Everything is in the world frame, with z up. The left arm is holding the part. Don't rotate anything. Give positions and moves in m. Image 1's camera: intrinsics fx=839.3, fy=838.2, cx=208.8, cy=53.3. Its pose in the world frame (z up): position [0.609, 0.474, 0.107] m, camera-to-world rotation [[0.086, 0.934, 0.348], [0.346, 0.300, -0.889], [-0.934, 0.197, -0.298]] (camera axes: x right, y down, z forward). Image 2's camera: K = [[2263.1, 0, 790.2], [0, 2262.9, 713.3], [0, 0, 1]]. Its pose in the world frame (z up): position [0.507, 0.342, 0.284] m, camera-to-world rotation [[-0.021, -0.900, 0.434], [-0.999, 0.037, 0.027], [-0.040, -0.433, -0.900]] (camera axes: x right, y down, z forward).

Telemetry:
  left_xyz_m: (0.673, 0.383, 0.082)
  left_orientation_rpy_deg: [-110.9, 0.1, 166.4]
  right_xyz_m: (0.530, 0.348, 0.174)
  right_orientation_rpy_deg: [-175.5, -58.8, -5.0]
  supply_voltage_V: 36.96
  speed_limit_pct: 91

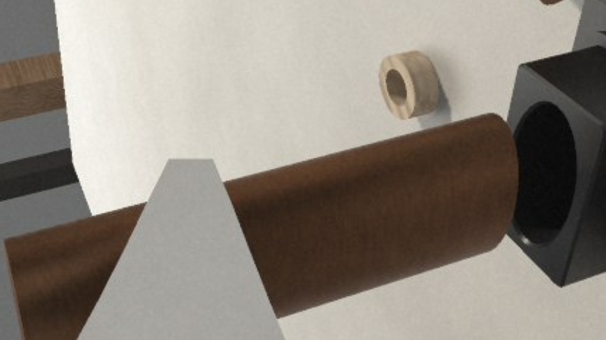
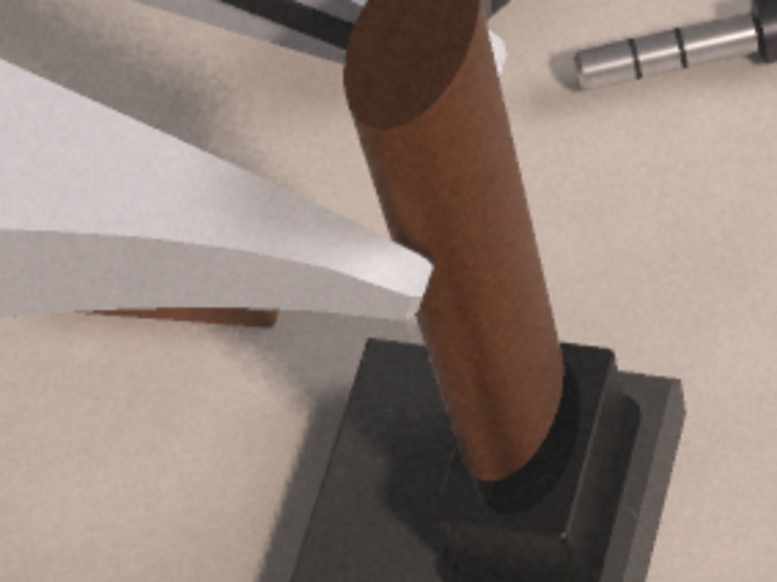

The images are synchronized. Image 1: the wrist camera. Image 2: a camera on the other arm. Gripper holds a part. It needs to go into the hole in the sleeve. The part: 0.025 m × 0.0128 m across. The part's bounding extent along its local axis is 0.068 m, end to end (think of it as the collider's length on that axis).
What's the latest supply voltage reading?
36.96 V
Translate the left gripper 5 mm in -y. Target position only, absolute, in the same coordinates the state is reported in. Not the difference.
(0.673, 0.378, 0.082)
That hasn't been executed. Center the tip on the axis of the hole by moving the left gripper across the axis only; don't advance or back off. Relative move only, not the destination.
(0.002, 0.000, 0.000)
